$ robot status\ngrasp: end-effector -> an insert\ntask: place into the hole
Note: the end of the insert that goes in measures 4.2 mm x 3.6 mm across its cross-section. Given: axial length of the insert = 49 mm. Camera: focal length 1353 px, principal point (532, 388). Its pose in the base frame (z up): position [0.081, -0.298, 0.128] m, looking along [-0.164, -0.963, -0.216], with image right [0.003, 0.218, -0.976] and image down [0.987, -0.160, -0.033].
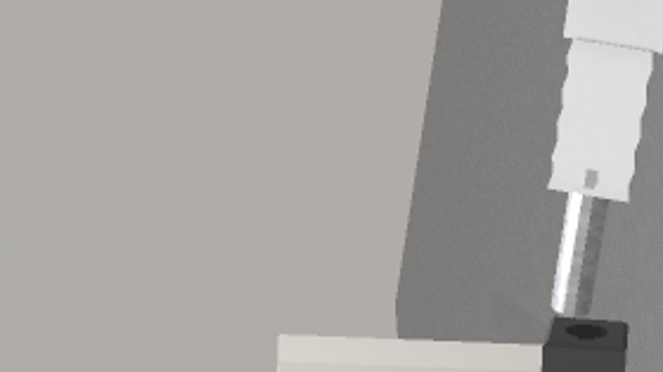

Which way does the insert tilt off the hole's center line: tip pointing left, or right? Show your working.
Tip at (570, 309)
20 mm back along its center line: (606, 90)
If it were straight, that would be at (584, 86)
The difference has a component of 22.6 px right
At about 11.68 px/mm, that's 22.6 / 11.68 = 1.9 mm
Its rear end leans asin(1.9 / 20) = 5° that way, so its tip points left
Answer: Left
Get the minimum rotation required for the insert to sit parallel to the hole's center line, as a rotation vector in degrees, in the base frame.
[3, 4, 4]
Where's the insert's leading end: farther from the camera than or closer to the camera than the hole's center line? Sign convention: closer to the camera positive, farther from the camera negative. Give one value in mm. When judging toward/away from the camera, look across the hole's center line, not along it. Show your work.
Tip at (570, 309), hole at (587, 331)
Gap along the axis ≈ 2.2 mm
Pushed straight in, it lands at (568, 332)
Its miss has a component of 2.8 px closer to the camera
Scale that way ≈ 3.25 px/mm
Offset = 2.8 / 3.25 = 0.9 mm
Answer: 0.9
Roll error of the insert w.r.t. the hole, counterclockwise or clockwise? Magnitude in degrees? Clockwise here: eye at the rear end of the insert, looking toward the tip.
1 degree clockwise
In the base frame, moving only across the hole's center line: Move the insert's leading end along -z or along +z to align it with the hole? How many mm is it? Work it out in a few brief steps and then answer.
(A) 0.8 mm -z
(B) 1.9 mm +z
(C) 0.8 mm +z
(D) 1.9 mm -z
Move right ≈ 1.7 mm, along [0.07, 0.24, -0.97]
Move farther from the camera ≈ 0.9 mm, along [-0.49, -0.84, -0.24]
z: 1.7 × -0.97 + 0.9 × -0.24 = -1.9 mm
Answer: D
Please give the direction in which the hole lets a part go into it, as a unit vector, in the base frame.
[0.87, -0.49, -0.06]
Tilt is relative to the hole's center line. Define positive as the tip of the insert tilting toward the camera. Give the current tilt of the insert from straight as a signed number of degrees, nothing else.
-2
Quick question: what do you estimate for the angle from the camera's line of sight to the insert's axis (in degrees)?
71
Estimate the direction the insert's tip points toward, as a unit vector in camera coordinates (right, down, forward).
[-0.14, 0.91, 0.38]
